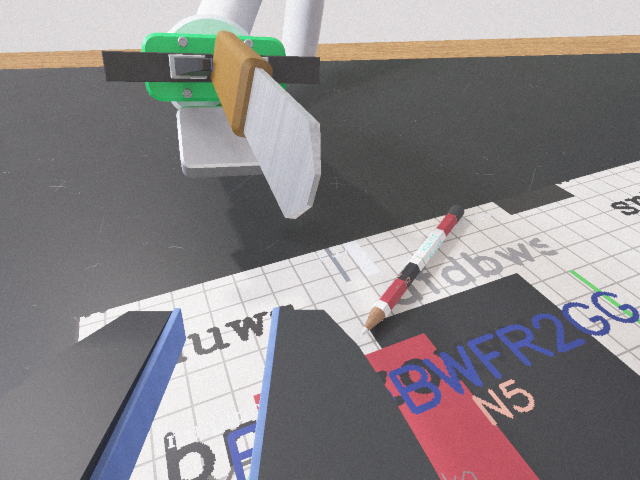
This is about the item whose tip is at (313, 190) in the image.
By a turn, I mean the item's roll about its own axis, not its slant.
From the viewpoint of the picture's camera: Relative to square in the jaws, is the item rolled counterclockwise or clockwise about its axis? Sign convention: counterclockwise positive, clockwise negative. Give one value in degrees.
-12
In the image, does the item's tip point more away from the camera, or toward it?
Toward
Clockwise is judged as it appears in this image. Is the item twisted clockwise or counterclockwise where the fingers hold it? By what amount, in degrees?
Clockwise, 12°
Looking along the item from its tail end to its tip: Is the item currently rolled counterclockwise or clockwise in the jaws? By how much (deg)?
Counterclockwise, 12°
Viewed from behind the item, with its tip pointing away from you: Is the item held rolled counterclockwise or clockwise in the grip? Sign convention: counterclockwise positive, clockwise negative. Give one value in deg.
12
